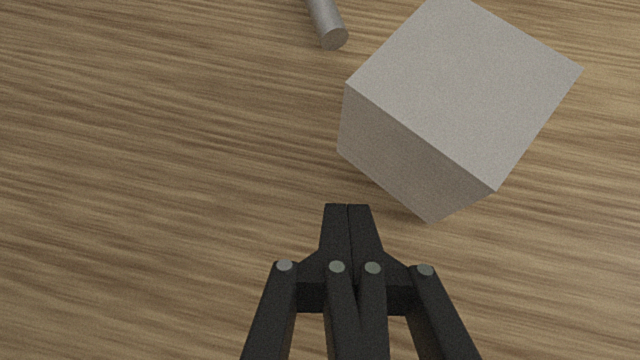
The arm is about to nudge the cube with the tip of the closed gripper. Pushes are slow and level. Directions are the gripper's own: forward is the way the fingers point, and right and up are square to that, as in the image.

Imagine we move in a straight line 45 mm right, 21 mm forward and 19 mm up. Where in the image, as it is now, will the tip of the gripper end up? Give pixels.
(450, 155)

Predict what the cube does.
It slides, and turns counterclockwise by about 30° (seen from above).

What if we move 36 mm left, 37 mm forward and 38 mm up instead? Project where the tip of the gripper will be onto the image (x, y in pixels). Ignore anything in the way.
(266, 97)
